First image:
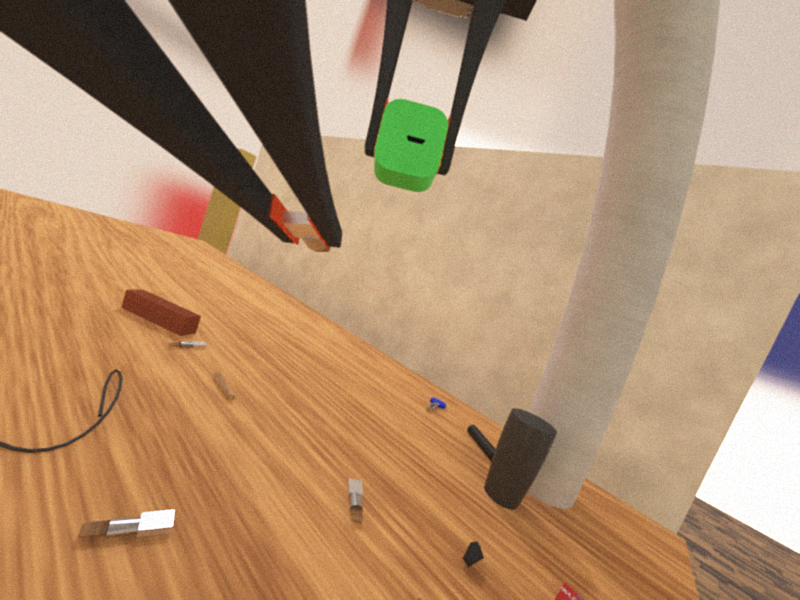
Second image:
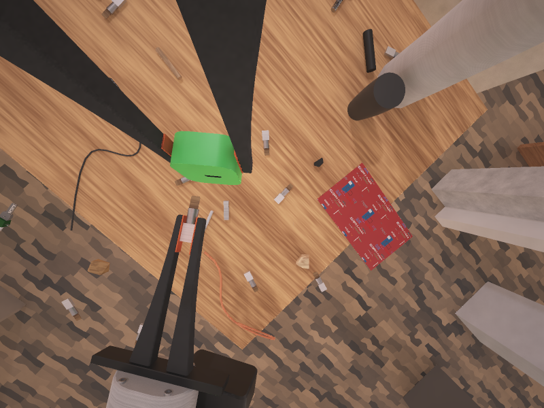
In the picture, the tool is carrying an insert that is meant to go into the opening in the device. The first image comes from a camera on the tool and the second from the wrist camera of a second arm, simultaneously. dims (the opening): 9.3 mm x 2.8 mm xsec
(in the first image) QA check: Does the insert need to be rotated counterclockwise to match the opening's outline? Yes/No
No
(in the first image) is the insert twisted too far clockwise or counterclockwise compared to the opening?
counterclockwise
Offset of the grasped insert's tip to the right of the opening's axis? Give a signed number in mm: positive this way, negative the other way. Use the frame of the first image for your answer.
-42.9
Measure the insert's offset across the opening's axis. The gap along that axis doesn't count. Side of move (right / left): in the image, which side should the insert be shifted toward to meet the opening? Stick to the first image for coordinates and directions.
Right
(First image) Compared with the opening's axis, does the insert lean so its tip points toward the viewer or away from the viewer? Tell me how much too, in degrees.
1.0° toward
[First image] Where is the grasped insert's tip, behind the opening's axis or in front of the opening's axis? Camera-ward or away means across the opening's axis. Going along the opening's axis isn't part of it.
In front
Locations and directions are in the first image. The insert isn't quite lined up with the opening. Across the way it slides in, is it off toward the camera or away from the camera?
toward
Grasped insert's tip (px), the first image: (322, 250)
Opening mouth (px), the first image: (415, 140)
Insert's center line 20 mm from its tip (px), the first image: (312, 235)
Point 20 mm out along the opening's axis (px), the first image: (422, 112)
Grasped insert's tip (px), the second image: (196, 196)
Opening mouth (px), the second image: (213, 176)
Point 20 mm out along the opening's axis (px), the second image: (208, 212)
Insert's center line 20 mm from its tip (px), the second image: (191, 219)
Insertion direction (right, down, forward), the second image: [0.08, -0.99, 0.14]
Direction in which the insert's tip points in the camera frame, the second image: [0.15, -0.98, 0.14]
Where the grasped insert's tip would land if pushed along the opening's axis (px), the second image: (196, 193)
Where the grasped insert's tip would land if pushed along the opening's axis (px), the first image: (323, 251)
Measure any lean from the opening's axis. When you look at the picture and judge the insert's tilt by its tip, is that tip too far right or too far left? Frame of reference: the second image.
The tip is too far right.
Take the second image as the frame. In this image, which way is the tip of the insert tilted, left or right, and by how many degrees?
Right, 4.0 degrees
